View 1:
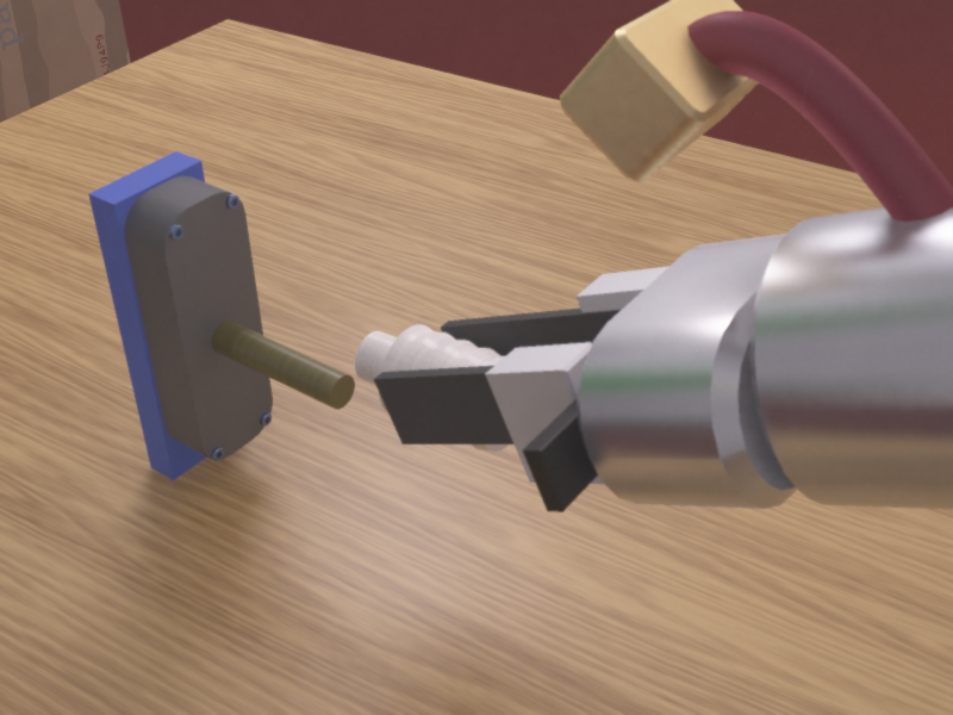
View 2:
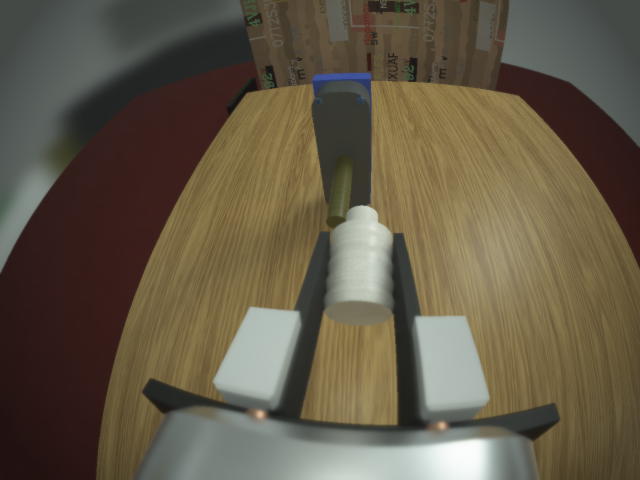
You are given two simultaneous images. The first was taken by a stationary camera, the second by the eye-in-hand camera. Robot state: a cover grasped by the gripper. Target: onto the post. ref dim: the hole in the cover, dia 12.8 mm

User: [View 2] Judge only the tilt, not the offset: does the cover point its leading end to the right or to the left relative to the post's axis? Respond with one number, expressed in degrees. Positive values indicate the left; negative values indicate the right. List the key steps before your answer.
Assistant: Leading end at (362, 216)
50 mm back along its center line: (358, 305)
If it were straight, that would be at (355, 306)
The difference has a component of 2.7 px to the right
At about 2.36 px/mm, that's 2.7 / 2.36 = 1.1 mm
Its rear end leans asin(1.1 / 50) = 1° that way, so its leading end points to the left
Answer: 1

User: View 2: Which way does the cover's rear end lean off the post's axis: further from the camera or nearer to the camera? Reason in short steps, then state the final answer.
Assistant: If it were straight, the cover would be seen about 49° from end-on
It's seen about 47° from end-on
Its rear end leans 49 - 47 = 2° nearer to the camera, so its leading end points further from the camera
Answer: nearer

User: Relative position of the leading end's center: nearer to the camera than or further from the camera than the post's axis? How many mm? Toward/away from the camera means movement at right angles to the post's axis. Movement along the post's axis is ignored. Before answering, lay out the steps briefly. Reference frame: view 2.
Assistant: View 2: leading end at (362, 216), post at (336, 222)
View 1: leading end at (370, 355), post at (342, 392)
Let g be the gap along the axis, d the offset away from view 2's camera, and s the offset to the right in view 2
s ≈ 13.3 mm
In view 2 it looks -5.1 mm out along the axis: 0.78 g + 0.63 d - 0.04 s = -5.1
In view 1 it looks -14.7 mm across the axis (down is positive): 0.75 d - 0.66 s = -14.7
Solving: g = 0.5 mm, d = -7.9 mm
Answer: 7.9 mm nearer

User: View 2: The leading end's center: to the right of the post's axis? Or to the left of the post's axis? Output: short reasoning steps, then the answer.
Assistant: Leading end at (362, 216), post at (336, 222)
Gap along the axis ≈ 0.5 mm
Pushed straight on, it lands at (362, 215)
Its miss has a component of 24.7 px to the right
Scale that way ≈ 1.85 px/mm
Offset = 24.7 / 1.85 = 13.4 mm
Answer: right

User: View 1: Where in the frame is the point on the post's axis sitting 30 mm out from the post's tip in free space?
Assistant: (414, 425)

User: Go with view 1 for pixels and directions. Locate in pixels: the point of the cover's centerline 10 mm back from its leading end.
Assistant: (394, 364)

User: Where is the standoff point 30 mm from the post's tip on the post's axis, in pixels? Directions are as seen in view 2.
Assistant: (330, 270)

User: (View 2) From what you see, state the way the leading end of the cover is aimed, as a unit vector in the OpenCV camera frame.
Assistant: [0.12, -0.79, 0.60]

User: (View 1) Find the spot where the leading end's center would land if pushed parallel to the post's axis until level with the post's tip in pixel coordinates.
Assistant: (369, 355)

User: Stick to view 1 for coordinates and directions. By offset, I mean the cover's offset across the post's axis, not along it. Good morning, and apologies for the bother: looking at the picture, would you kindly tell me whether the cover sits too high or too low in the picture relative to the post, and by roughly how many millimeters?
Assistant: Too high, by 14.6 mm
